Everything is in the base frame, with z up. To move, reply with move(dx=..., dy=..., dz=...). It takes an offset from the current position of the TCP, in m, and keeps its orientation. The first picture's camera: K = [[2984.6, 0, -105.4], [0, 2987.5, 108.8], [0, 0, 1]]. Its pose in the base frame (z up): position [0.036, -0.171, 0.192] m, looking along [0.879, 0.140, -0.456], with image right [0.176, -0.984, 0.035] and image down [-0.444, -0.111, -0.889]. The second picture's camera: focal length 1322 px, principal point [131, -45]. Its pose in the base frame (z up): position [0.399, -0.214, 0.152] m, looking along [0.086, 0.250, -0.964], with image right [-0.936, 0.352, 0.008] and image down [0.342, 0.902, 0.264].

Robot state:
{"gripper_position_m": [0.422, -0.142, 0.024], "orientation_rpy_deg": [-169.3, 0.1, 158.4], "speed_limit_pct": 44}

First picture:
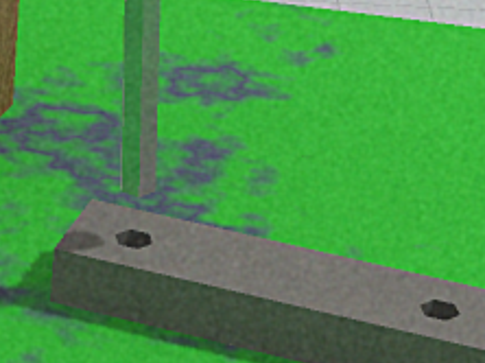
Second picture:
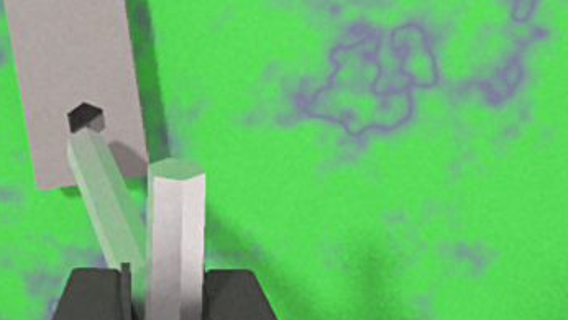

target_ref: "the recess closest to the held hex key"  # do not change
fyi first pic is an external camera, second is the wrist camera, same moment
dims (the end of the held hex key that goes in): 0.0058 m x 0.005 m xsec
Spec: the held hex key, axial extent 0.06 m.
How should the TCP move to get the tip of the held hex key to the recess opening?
move(dx=0.000, dy=0.000, dz=-0.009)
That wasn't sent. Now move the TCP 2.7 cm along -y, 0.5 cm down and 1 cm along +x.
move(dx=0.010, dy=-0.027, dz=-0.005)
